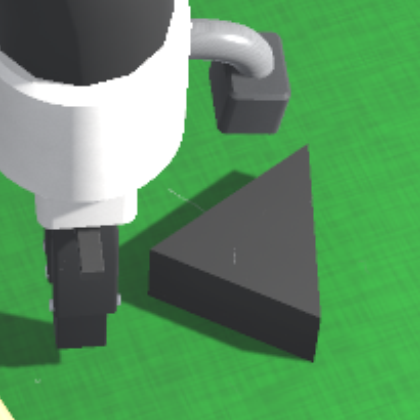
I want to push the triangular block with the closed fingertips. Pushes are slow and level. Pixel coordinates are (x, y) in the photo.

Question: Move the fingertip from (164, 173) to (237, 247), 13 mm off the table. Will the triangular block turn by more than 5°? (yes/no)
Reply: no
